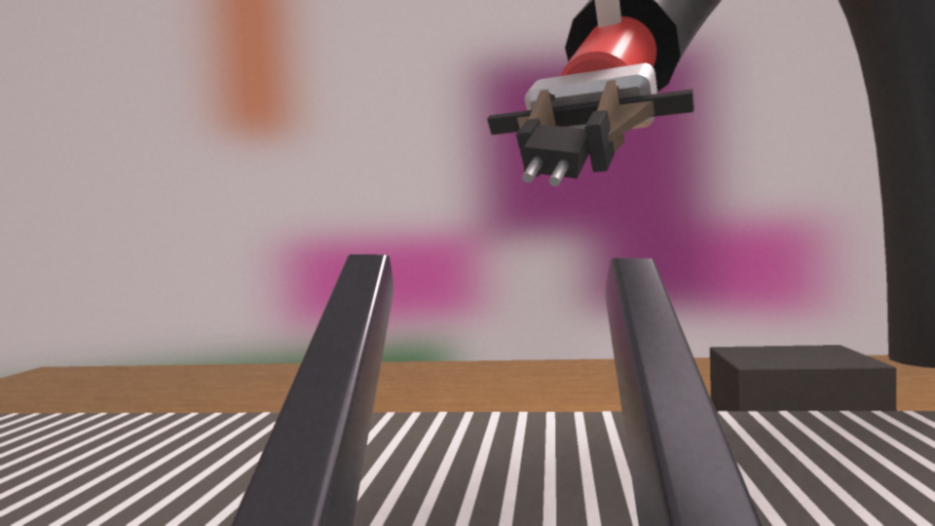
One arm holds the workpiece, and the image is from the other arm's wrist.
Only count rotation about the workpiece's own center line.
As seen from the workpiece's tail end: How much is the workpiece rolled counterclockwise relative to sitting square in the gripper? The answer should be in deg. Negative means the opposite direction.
13
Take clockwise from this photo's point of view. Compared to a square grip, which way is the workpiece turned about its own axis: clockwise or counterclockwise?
Clockwise
